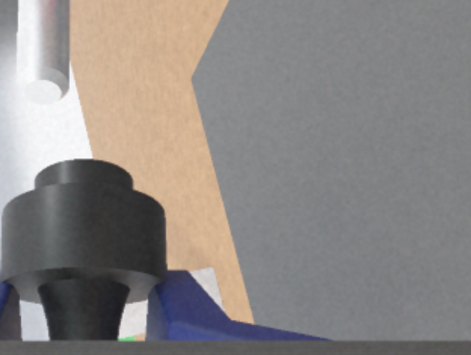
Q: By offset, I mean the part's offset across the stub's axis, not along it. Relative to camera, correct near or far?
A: Far
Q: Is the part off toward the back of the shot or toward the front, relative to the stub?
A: Toward the front
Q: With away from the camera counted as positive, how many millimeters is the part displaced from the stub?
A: -9 mm
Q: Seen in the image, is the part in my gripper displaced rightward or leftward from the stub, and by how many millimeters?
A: Rightward, 10 mm
